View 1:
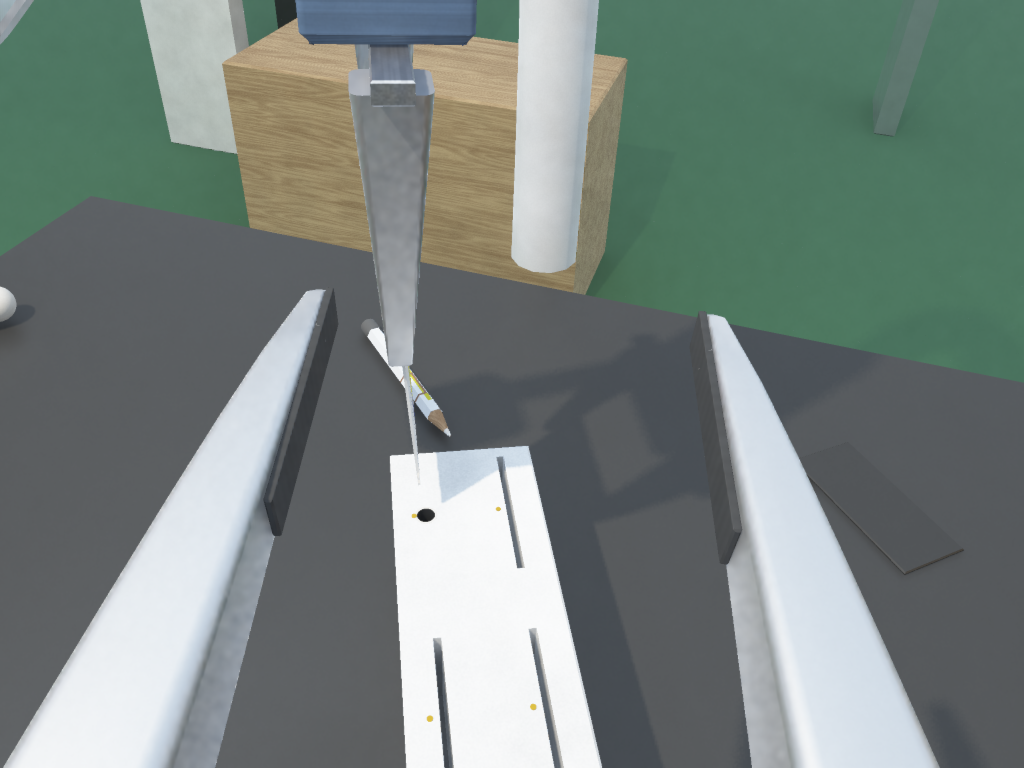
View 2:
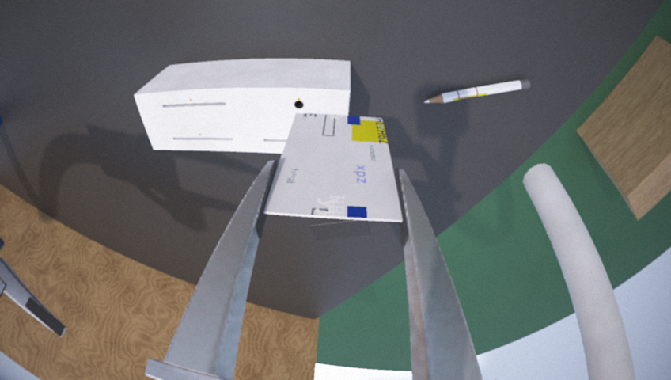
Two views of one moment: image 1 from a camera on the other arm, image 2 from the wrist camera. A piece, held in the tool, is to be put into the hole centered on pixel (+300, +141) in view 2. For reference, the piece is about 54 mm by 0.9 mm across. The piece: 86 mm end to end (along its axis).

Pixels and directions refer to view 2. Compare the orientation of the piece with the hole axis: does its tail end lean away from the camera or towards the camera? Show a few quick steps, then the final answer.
Tip at x=338, y=115
50 mm back along its center line: x=336, y=162
If it were straight, that would be at x=335, y=167
The difference has a component of 5.1 px towards the camera
At about 1.6 px/mm, that's 5.1 / 1.6 = 3.2 mm
Its tail end leans asin(3.2 / 50) = 4° that way, so its tip points away from the camera
=> towards

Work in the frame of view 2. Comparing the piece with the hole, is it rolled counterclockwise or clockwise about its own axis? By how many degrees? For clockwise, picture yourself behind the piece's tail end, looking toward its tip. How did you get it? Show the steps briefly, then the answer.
Across its tip, its midline runs from x=298, y=113 to x=379, y=118
Matched to the hole, that would run from x=298, y=113 to x=379, y=118
So it's rolled about 0°
=> 0°

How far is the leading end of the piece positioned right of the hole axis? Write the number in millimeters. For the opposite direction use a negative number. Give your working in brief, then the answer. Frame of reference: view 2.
Tip at x=338, y=115, hole at x=300, y=141
Gap along the axis ≈ 15.3 mm
Pushed straight in, it lands at x=339, y=104
Its miss has a component of 32.8 px right
Scale that way ≈ 1.43 px/mm
Offset = 32.8 / 1.43 = 22.9 mm
=> 22.9

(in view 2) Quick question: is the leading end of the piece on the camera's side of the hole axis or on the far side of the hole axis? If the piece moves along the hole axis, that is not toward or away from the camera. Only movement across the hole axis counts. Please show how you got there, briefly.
View 2: tip at x=338, y=115, hole at x=300, y=141
View 1: tip at x=415, y=434, hole at x=509, y=508
Let g be the gap along the axis, d the offset away from view 2's camera, and s the offset to the right in view 2
s ≈ 22.9 mm
In view 2 it looks -21.6 mm out along the axis: 0.59 g + 0.8 d - 0.07 s = -21.6
In view 1 it looks -37.4 mm across the axis (right is positive): 1.0 d - 0.05 s = -37.4
Solving: g = 15.3 mm, d = -36.3 mm
=> camera's side
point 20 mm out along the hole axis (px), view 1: x=511, y=470
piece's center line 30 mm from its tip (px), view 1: x=406, y=373
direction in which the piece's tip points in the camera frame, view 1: [0.03, 0.77, 0.64]
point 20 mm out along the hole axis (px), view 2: x=296, y=158
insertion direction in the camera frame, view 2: [0.04, -0.71, 0.70]
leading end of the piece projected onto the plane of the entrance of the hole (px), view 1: x=416, y=463
